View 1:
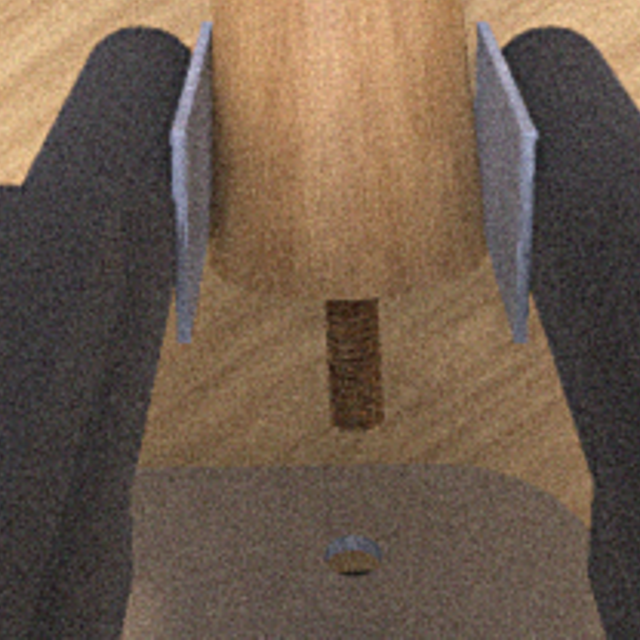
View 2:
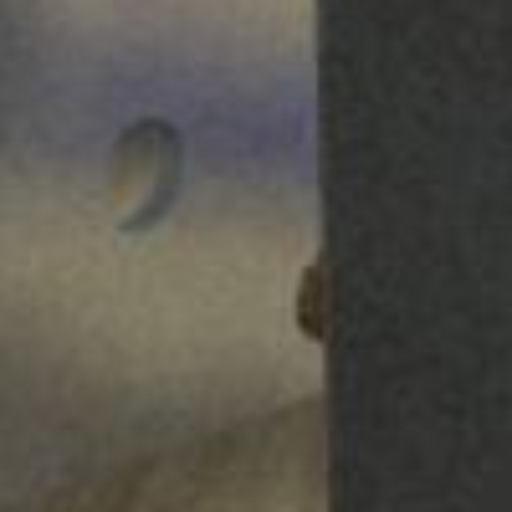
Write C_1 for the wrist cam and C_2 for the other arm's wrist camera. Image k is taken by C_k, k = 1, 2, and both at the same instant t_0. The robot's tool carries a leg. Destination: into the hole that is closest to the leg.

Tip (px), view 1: (357, 422)
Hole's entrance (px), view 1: (353, 555)
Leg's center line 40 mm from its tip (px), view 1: (338, 50)
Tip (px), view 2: (328, 286)
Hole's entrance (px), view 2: (143, 175)
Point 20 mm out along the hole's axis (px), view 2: (430, 265)
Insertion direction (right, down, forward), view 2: [-0.84, -0.25, 0.48]
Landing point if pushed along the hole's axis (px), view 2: (135, 224)
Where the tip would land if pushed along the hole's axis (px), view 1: (357, 538)
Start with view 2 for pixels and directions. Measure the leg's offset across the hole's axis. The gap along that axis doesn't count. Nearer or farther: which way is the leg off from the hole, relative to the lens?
Farther
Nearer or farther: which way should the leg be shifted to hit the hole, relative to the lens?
Nearer
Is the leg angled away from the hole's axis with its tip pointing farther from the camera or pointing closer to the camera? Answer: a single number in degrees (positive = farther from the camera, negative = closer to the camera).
-5
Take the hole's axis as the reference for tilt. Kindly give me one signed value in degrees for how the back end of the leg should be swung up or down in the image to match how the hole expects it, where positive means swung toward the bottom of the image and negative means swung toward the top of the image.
-5°
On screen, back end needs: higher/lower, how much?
Higher, 5°
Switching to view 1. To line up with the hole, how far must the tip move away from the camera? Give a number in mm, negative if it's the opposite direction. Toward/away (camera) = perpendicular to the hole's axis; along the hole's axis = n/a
-3
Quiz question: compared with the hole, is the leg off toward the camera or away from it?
Away from it
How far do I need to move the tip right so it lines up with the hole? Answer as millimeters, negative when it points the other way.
0
